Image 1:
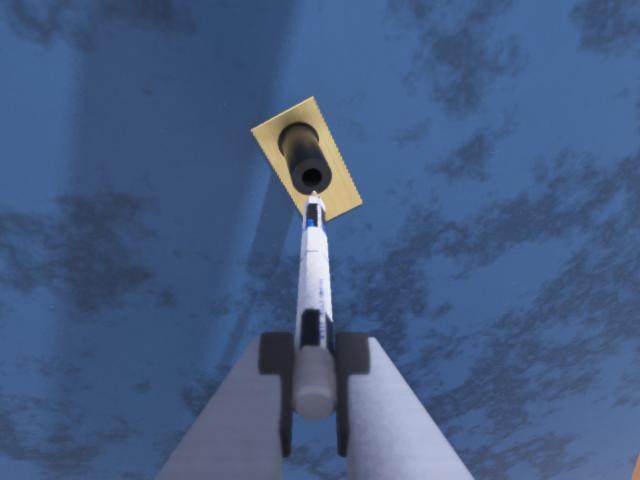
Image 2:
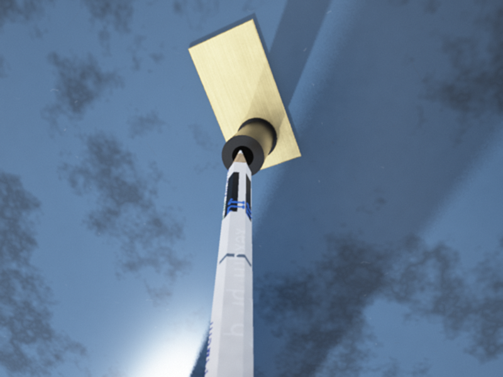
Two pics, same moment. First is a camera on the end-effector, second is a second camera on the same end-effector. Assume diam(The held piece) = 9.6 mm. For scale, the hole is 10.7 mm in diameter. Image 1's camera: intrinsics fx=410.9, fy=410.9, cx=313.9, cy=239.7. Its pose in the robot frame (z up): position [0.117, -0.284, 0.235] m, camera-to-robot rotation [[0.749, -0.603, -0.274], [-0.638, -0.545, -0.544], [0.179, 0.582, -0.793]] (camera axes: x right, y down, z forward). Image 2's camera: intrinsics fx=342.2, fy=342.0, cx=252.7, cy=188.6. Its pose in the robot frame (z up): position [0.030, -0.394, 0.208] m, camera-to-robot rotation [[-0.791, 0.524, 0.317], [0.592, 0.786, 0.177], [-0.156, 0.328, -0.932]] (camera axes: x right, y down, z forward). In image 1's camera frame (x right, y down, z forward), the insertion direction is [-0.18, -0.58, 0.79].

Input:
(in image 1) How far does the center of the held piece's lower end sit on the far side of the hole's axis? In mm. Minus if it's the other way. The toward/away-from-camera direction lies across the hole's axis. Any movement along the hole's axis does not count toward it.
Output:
4

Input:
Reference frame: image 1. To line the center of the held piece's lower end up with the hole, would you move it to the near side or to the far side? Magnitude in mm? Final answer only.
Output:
Near side, 4 mm

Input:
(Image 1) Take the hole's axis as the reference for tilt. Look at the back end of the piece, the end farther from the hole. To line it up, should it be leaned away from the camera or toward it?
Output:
Away

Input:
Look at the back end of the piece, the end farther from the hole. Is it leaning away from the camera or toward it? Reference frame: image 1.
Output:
Toward it

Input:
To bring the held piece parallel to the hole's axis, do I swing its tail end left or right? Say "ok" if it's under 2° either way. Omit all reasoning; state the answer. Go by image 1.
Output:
Right

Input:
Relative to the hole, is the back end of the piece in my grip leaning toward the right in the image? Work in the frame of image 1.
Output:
No
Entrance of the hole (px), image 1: (311, 177)
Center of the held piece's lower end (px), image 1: (314, 191)
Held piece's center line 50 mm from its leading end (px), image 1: (314, 232)
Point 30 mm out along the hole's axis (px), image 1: (323, 208)
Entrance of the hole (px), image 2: (242, 156)
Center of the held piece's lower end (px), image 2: (240, 151)
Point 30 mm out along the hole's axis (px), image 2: (229, 174)
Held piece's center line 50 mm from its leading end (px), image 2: (237, 214)
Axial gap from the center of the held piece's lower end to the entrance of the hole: 7 mm
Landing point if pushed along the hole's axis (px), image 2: (243, 148)
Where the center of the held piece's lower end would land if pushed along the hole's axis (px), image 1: (311, 185)

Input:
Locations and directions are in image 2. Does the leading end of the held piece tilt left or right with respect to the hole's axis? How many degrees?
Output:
Left, 9°

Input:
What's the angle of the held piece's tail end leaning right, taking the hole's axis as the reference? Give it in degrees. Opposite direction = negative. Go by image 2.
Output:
9
